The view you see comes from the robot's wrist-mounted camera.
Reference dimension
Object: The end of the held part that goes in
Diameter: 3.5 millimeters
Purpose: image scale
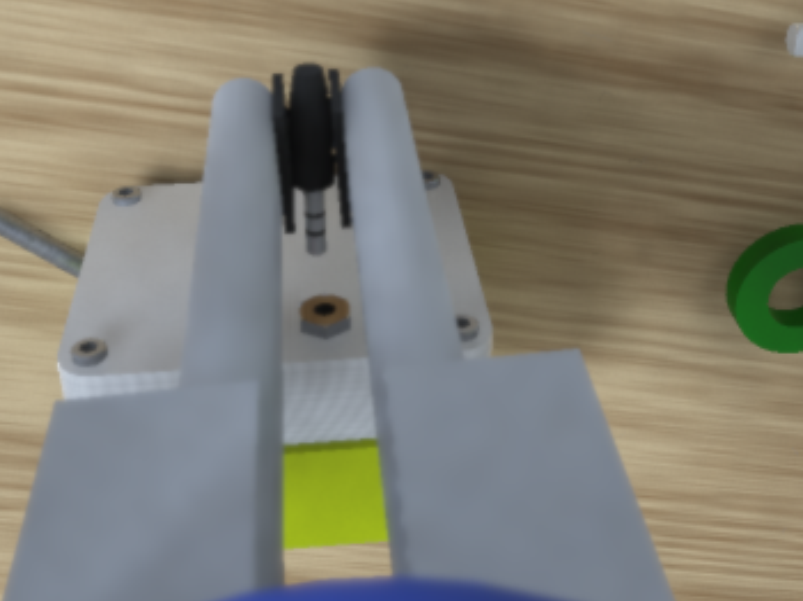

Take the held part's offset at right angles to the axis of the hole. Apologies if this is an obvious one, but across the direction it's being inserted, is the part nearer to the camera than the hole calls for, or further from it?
further
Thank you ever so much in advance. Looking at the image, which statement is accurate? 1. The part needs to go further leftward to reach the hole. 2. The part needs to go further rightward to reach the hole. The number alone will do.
2
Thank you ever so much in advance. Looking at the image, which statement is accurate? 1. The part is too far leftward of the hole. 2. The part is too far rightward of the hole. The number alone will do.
1
